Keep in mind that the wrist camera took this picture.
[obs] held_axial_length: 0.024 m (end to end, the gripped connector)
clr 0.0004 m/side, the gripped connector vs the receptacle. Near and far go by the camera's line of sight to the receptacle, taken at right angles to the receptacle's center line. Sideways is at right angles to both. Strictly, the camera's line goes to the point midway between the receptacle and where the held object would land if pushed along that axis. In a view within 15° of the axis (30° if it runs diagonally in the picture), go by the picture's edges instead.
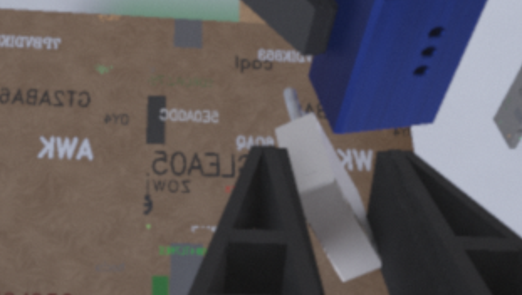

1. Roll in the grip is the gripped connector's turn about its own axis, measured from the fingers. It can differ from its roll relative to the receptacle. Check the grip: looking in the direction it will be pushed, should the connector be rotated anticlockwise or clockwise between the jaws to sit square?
It should be rotated clockwise between the jaws.
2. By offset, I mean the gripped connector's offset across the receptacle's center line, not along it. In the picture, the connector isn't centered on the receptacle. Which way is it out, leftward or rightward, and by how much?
Leftward, 24.3 mm
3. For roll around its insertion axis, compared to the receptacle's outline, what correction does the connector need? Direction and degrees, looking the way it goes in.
Clockwise 31°
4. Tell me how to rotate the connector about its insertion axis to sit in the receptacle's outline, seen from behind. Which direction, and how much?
Clockwise, 31 degrees
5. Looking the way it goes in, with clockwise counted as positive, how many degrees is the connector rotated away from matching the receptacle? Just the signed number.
-31
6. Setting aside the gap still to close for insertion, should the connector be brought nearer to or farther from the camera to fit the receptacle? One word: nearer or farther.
farther
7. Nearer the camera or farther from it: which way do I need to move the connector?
Farther from it.
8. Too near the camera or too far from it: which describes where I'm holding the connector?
Too near the camera.
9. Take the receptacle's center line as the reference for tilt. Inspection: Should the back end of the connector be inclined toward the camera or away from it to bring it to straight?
The back end should be inclined 19° away from the camera.
